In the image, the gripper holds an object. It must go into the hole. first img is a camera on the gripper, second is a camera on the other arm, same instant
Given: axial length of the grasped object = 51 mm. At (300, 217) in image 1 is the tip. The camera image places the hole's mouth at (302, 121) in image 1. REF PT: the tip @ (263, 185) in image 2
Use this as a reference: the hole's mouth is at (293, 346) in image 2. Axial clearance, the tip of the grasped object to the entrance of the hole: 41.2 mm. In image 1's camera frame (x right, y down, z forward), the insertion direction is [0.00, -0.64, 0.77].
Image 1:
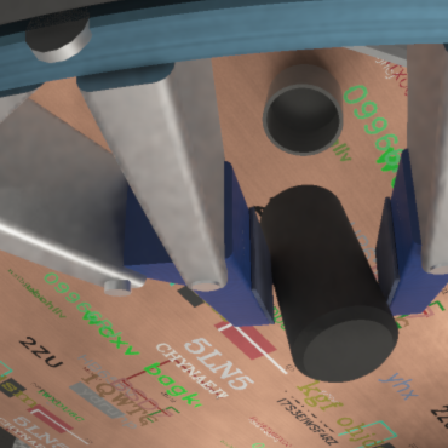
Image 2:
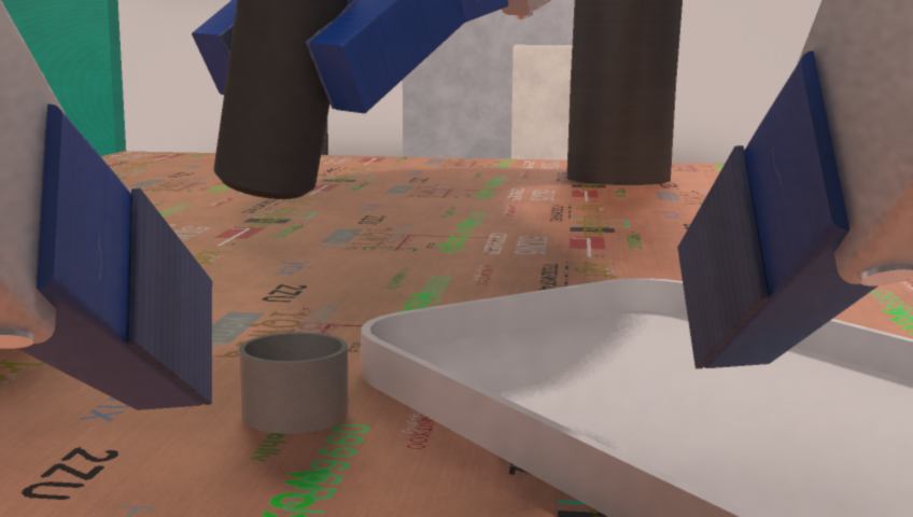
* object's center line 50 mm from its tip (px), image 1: (347, 349)
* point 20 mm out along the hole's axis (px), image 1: (300, 151)
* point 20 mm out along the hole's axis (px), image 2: (291, 267)
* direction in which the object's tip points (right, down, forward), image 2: [-0.21, 0.92, 0.32]
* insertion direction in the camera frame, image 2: [-0.01, 0.98, 0.20]
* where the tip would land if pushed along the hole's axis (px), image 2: (268, 355)
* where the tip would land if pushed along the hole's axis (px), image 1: (306, 144)

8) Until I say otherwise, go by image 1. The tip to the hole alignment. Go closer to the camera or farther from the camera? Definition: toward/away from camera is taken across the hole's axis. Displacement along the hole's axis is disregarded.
closer

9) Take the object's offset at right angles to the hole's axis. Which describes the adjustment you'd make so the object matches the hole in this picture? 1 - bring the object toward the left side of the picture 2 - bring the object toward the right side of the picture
1

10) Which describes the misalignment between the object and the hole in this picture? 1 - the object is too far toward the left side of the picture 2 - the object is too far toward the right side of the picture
2

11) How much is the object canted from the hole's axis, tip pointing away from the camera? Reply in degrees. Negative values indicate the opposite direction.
+3

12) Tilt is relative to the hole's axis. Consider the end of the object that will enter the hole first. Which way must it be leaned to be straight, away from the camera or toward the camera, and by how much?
Toward the camera, 3°

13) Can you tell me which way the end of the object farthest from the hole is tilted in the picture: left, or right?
Right

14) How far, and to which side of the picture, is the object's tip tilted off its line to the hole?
14° to the left

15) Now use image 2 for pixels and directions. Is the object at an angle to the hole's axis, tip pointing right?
no

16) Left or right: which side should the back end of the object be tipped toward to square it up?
Left
